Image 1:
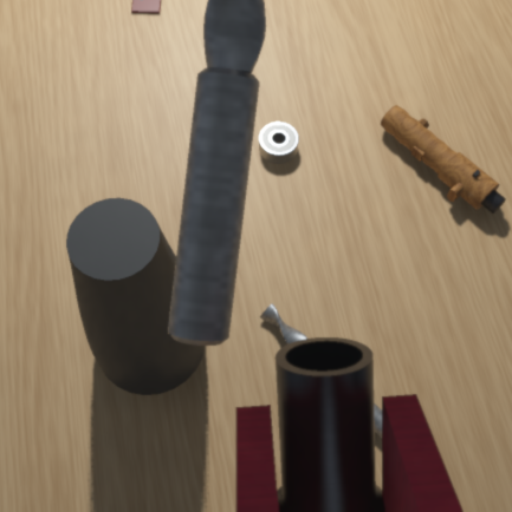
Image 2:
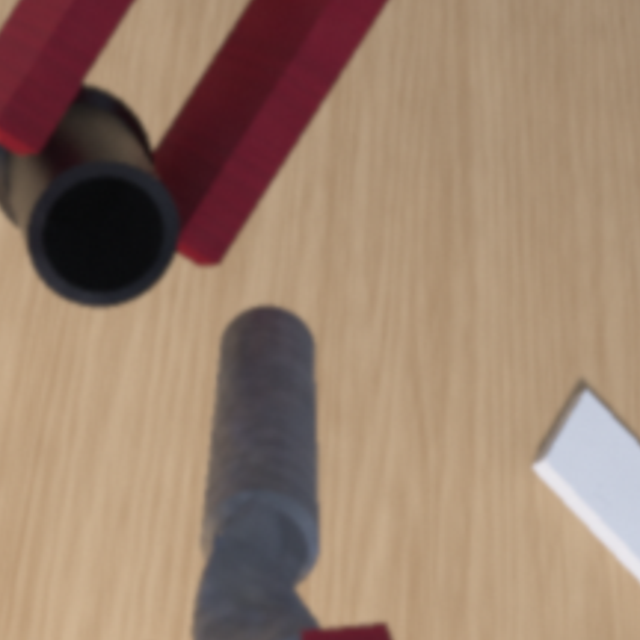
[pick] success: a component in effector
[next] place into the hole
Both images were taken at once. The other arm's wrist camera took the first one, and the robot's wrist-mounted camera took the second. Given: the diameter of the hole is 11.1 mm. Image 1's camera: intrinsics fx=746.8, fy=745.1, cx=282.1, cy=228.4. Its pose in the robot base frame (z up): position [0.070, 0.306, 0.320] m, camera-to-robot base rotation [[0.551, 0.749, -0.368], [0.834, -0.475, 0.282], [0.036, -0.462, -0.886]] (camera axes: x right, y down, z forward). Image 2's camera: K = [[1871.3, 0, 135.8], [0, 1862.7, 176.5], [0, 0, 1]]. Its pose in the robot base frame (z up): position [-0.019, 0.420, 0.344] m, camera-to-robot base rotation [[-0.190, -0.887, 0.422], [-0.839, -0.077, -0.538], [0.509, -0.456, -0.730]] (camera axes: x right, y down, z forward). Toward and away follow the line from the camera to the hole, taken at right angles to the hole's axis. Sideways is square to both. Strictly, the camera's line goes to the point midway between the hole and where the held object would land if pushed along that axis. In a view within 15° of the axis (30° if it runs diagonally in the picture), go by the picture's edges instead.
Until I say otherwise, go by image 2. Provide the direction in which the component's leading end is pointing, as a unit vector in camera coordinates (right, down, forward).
[0.08, -0.30, 0.95]
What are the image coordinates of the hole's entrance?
(103, 235)
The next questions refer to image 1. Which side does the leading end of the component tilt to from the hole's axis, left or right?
left
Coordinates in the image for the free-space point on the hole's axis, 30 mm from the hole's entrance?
(316, 145)
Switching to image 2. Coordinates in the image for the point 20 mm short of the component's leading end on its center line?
(263, 442)
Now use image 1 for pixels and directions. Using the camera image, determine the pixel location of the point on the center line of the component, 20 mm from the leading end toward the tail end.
(214, 198)
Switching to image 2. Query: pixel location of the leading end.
(267, 345)
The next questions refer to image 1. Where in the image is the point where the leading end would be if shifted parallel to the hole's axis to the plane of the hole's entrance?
(199, 362)
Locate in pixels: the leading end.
(197, 339)
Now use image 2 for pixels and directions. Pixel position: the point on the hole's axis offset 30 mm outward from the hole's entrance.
(159, 355)
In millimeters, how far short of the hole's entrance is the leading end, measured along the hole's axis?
3 mm
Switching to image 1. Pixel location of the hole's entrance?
(324, 355)
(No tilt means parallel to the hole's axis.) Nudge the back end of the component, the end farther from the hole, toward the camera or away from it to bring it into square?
Toward the camera
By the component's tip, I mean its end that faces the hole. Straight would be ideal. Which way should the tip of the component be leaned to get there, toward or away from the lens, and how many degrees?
Away from the lens, 9°
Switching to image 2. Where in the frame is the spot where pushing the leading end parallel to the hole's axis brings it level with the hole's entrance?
(259, 332)
